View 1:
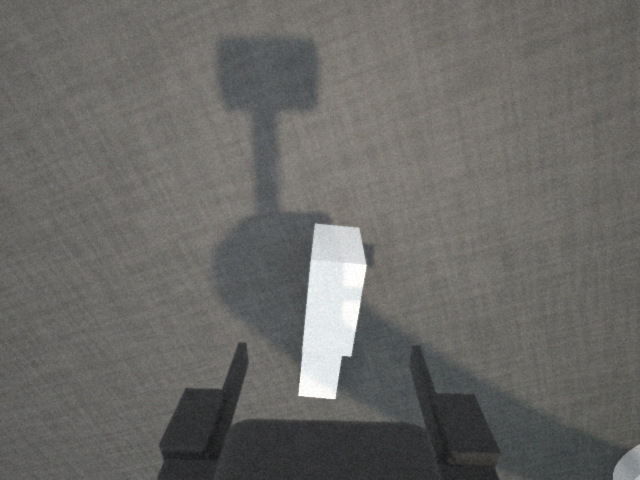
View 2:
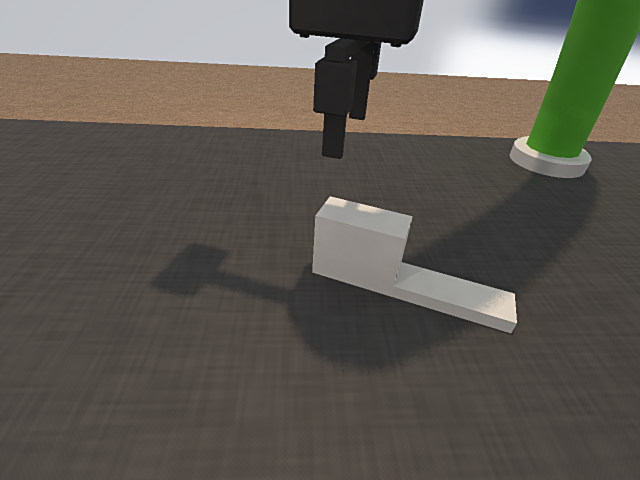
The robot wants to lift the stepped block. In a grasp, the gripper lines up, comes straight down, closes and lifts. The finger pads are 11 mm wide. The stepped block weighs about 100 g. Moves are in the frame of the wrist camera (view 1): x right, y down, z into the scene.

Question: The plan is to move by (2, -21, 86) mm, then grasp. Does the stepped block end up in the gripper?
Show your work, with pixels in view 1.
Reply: Open fingertips: (278, 277) and (379, 278)
Their height above the table: 19 mm
Way in: clear.
The fingers overlap it by 33 mm from their tips.
Width at the pads: 29 mm
Once gripped, the pads press on it about 5° from head-on.
Weight: about 100 g
Center of mass: (329, 302), 17 mm horizontally from the middle of where it's gripped
The pads can hold that.
Answer: Yes.

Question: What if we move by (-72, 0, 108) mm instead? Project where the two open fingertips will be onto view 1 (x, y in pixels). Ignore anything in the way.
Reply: (176, 303) and (267, 305)

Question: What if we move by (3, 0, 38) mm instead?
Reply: (268, 328) and (397, 330)

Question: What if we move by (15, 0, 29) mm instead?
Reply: (290, 332) and (425, 335)

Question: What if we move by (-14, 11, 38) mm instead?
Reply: (235, 349) and (362, 352)

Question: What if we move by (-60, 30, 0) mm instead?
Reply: (97, 428) and (257, 431)

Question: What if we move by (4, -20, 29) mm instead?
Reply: (268, 290) and (403, 292)

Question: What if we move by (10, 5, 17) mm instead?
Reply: (277, 352) and (422, 355)

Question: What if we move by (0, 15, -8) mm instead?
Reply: (243, 398) and (415, 402)
